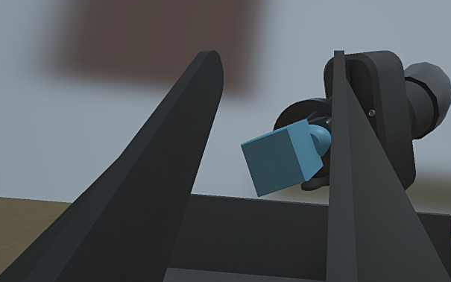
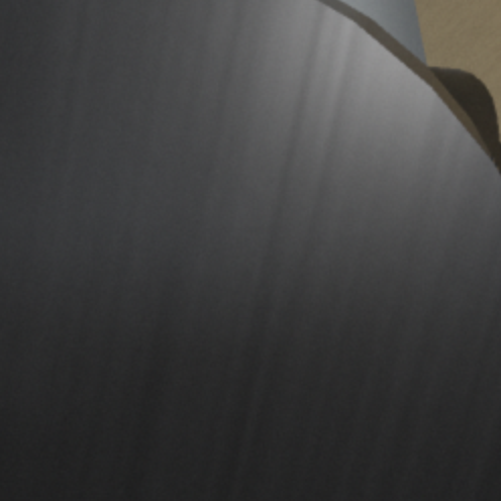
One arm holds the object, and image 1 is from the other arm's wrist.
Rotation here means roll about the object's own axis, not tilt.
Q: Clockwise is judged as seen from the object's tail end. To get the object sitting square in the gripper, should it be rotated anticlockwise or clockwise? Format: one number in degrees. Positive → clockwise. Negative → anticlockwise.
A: -15
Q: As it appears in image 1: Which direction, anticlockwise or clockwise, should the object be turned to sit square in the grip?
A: Clockwise
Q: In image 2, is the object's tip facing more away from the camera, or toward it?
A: Away
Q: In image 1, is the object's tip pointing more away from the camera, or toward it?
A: Toward
